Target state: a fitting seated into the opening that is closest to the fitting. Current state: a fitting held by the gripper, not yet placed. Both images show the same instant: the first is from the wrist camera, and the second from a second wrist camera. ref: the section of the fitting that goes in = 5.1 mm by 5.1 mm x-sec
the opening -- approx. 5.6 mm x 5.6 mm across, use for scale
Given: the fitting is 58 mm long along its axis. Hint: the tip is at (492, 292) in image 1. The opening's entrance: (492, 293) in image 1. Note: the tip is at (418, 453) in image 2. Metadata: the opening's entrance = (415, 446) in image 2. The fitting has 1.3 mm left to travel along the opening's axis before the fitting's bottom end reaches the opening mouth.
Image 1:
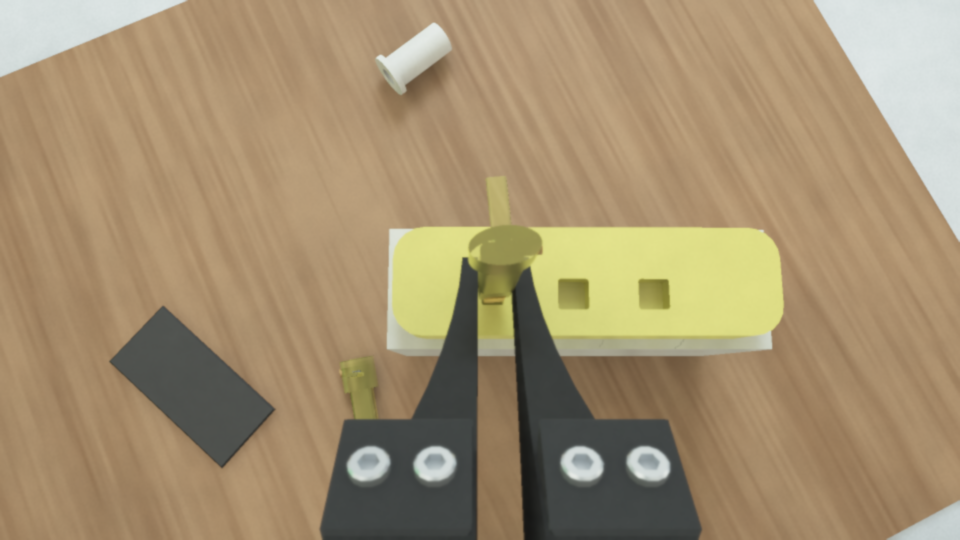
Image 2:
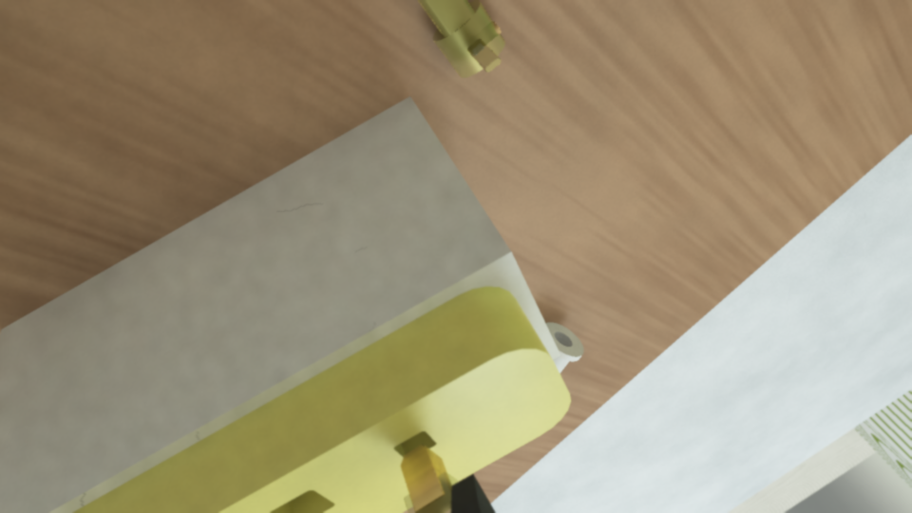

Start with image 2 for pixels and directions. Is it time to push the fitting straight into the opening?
No. Roll the fitting 5° clockwise, as seen from its back end. Then slide it straight in.

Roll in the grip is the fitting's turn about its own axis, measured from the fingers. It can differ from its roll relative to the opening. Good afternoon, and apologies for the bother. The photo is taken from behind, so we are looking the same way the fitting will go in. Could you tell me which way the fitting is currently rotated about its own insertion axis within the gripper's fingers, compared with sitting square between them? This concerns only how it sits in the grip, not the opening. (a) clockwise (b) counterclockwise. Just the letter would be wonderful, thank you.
b

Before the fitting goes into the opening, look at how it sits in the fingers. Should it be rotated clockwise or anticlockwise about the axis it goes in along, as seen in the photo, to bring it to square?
It should be rotated clockwise.

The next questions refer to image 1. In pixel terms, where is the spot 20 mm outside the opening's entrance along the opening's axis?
(495, 282)

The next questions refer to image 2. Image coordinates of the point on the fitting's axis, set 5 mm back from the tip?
(428, 482)

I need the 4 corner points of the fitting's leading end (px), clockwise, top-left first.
(403, 455), (422, 443), (433, 451), (414, 463)

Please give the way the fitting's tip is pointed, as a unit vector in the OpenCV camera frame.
[-0.34, -0.63, 0.70]

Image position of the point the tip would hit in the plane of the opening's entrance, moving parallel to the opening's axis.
(415, 446)

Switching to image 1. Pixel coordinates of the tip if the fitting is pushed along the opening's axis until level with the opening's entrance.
(492, 293)

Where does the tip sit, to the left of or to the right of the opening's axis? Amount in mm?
0.0 mm
